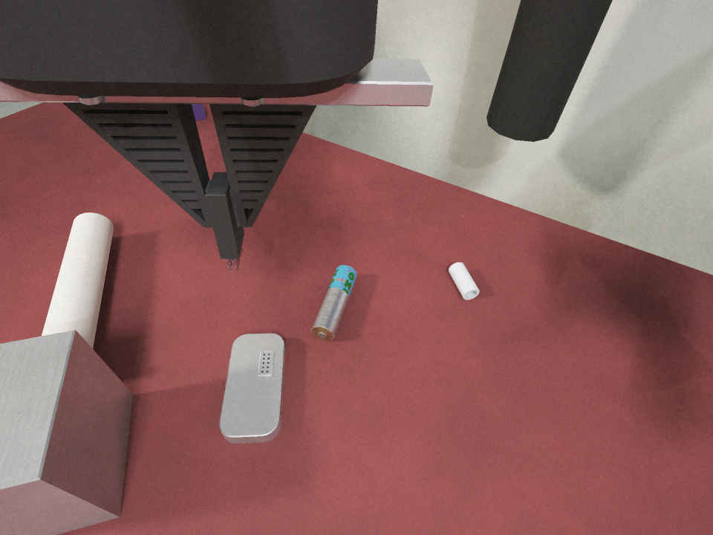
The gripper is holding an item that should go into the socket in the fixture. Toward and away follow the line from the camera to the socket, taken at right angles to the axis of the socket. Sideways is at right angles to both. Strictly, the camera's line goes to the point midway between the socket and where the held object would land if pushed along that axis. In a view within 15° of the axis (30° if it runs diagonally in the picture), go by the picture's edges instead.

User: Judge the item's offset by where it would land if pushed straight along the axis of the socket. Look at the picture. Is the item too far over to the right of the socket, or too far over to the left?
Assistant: left

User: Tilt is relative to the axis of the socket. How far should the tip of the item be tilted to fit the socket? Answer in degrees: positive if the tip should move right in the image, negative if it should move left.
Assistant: +2°

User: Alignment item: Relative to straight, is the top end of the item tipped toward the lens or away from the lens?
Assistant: The top end is tipped 4° away from the lens.

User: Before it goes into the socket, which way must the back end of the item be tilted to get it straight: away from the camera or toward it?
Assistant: The back end must be tilted 4° toward the camera.

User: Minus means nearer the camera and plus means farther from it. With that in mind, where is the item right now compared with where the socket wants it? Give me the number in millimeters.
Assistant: -4 mm

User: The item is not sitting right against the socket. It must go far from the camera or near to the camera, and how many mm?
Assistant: Far from the camera, by 4 mm.

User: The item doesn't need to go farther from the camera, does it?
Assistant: Yes, it does.
